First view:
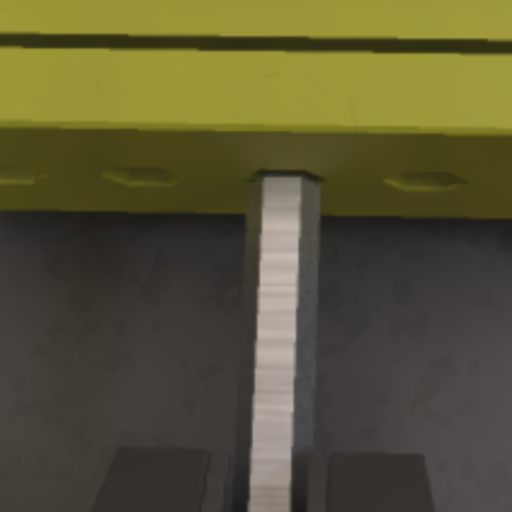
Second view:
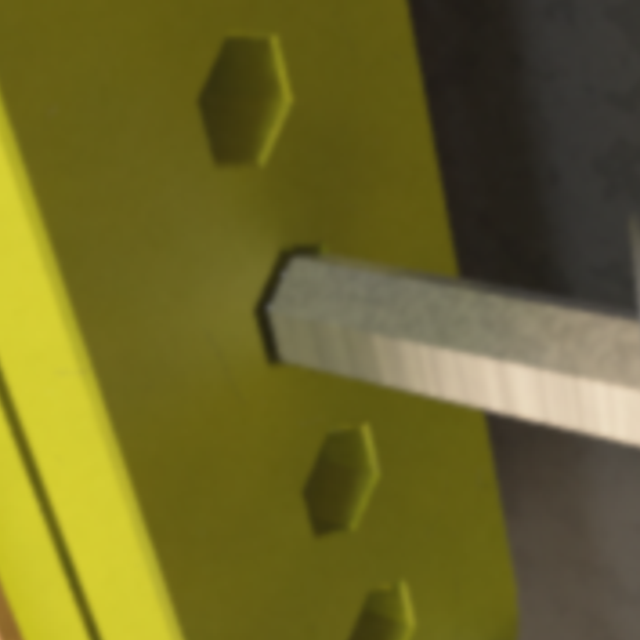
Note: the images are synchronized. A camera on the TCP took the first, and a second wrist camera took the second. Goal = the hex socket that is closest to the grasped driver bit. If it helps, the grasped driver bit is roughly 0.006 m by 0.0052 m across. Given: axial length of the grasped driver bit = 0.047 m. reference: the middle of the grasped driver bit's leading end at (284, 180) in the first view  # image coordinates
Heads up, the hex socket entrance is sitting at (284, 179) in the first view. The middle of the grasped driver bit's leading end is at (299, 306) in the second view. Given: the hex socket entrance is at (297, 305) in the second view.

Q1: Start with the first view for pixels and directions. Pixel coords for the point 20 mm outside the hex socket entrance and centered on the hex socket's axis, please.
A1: (275, 431)
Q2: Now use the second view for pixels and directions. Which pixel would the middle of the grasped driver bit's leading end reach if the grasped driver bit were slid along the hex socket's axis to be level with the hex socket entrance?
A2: (296, 305)
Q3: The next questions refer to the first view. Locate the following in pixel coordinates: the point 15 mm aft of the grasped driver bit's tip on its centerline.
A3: (277, 367)
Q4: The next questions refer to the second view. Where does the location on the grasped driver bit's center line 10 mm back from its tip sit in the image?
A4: (469, 341)
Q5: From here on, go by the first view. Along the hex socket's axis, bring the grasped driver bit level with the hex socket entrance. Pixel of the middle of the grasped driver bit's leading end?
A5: (284, 179)
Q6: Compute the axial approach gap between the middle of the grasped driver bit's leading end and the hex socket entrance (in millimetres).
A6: 0.2
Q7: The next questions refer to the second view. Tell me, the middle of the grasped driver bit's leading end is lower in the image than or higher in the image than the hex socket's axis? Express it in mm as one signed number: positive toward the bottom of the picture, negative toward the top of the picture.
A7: 0.0
